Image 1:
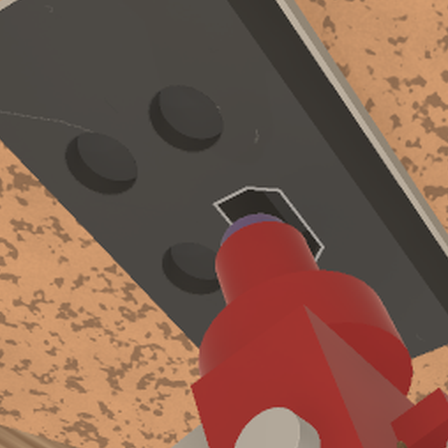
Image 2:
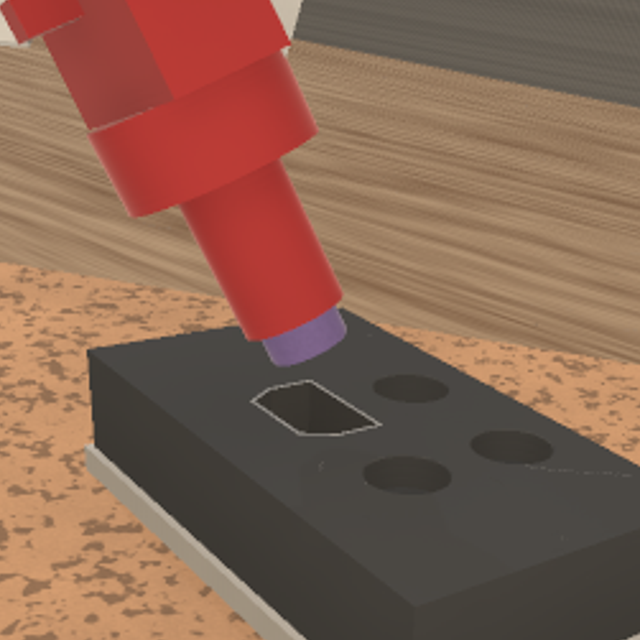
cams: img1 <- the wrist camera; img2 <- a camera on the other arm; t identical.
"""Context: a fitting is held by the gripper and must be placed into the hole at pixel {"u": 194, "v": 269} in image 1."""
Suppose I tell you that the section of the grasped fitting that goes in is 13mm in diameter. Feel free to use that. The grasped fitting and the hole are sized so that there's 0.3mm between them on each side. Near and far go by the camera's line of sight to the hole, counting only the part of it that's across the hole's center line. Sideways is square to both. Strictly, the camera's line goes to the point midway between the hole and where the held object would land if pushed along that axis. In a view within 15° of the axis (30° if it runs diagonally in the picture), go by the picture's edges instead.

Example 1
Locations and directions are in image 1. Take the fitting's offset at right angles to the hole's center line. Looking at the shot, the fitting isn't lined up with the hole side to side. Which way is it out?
Right
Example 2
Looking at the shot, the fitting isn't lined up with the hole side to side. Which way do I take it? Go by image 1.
Left
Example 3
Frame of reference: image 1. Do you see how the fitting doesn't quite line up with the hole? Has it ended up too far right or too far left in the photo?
It's ended up too far right.
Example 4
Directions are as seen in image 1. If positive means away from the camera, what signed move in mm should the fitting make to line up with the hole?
+23.9 mm
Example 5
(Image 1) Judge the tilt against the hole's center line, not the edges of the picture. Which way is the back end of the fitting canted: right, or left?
It's canted right.
